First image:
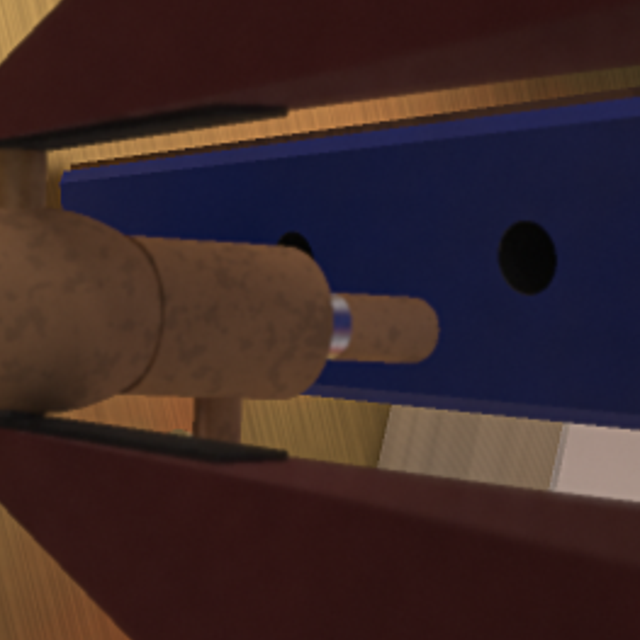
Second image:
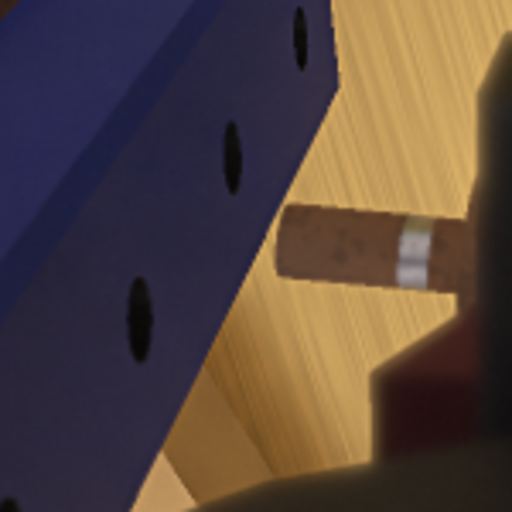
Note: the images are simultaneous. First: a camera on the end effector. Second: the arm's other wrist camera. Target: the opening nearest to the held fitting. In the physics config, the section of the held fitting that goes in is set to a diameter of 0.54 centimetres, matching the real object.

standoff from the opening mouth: 10.6 mm
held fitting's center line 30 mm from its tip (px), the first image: [99, 313]
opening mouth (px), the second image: [140, 319]
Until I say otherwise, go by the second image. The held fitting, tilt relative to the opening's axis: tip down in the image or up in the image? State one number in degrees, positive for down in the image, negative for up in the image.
-8
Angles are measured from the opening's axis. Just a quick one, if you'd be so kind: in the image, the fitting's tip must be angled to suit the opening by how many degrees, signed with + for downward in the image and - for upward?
+8°
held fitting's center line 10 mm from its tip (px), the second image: [423, 253]
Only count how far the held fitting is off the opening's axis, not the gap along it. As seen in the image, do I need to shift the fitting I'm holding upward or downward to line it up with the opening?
downward
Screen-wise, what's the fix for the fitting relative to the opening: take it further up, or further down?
Take it further down on the screen.
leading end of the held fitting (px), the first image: [415, 330]
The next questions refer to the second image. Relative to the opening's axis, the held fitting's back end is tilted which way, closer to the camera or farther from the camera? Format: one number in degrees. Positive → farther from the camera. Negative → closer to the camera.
1
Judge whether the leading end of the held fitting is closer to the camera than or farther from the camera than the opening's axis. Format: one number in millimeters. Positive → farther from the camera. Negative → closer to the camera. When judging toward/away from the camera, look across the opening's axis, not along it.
-1.1
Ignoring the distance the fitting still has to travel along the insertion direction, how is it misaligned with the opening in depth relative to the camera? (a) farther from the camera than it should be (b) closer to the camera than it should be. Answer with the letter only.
b
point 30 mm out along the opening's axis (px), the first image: [214, 288]
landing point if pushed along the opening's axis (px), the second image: [134, 246]
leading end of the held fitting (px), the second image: [283, 240]
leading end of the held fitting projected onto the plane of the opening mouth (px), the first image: [519, 318]
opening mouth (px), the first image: [526, 257]
